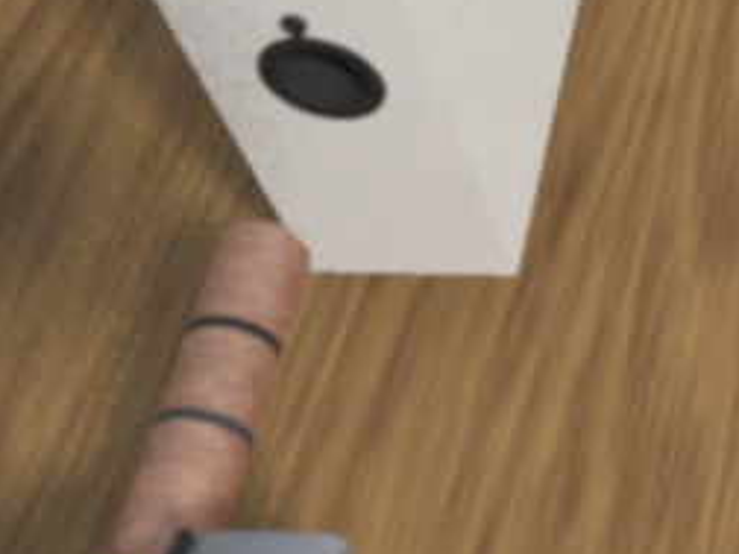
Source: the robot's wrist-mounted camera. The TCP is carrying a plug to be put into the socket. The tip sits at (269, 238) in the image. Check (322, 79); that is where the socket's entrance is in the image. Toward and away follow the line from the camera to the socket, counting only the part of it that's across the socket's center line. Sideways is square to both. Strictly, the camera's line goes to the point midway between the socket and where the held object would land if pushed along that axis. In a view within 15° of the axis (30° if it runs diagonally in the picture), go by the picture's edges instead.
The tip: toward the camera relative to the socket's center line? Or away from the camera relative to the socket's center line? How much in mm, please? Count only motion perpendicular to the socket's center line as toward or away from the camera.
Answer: Toward, 0.2 mm
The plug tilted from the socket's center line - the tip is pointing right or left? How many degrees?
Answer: Right, 0.5°
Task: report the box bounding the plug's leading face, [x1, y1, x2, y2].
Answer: [237, 219, 300, 256]
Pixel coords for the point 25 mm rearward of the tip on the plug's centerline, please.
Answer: (168, 541)
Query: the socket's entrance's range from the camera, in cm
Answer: 15.8 cm
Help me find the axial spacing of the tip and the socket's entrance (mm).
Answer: 15.6 mm
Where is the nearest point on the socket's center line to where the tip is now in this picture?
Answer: (270, 240)
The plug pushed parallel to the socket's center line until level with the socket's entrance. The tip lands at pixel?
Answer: (320, 77)
